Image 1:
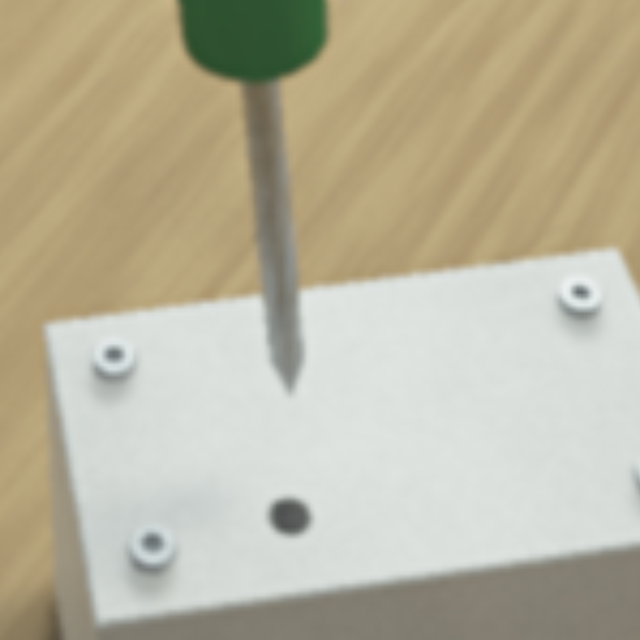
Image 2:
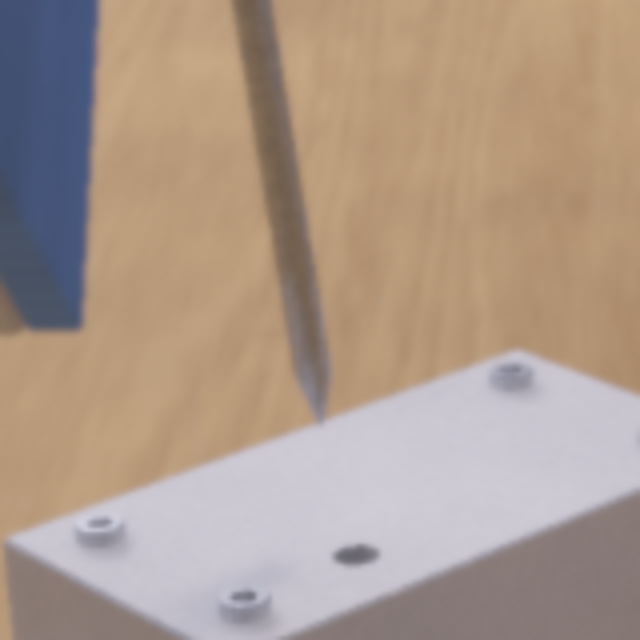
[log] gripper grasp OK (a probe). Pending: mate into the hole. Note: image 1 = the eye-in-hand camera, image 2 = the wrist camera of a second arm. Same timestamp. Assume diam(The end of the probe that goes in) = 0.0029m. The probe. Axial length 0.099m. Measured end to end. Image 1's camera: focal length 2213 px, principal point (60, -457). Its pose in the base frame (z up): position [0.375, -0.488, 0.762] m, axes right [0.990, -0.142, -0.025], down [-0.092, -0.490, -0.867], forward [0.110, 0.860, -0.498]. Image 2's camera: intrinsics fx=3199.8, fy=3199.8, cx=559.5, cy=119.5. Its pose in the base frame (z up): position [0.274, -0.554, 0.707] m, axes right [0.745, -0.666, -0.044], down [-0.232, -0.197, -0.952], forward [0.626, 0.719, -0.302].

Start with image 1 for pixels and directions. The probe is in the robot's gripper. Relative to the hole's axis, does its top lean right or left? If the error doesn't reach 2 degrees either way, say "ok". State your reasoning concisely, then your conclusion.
Bottom at (290, 394)
30 mm back along its center line: (264, 123)
If it were straight, that would be at (301, 123)
The difference has a component of 37.2 px left
At about 13.55 px/mm, that's 37.2 / 13.55 = 2.7 mm
Its top leans asin(2.7 / 30) = 5° that way, so its bottom points right
=> Left

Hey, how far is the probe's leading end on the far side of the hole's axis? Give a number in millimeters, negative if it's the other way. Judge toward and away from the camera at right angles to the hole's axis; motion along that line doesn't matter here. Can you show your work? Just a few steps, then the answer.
Image 1: bottom at (290, 394), hole at (289, 516)
Image 2: bottom at (321, 424), hole at (356, 555)
Let g be the gap along the axis, d the offset away from image 1's camera, and s the offset to the right in image 1
s ≈ -0.3 mm
In image 1 it looks 9.1 mm out along the axis: 0.59 g + 0.8 d = 9.1
In image 2 it looks 10.1 mm out along the axis: 0.91 g + 0.39 d + 0.15 s = 10.1
Solving: g = 9.2 mm, d = 4.6 mm
=> 4.6
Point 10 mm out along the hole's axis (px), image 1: (293, 435)
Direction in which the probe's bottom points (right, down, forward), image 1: [0.12, 0.86, 0.49]
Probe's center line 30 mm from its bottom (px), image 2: (260, 54)
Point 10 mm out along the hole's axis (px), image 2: (348, 433)
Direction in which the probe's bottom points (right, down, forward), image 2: [0.12, 0.93, 0.34]
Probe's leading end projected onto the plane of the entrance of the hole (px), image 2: (329, 534)
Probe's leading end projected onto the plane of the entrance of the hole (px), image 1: (287, 468)

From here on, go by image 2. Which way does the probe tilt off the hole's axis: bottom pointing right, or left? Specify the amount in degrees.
Right, 5 degrees

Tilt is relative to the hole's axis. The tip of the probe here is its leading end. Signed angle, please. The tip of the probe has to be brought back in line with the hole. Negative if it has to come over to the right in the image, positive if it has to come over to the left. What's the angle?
5°

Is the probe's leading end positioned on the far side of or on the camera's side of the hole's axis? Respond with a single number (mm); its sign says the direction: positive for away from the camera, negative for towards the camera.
4.1
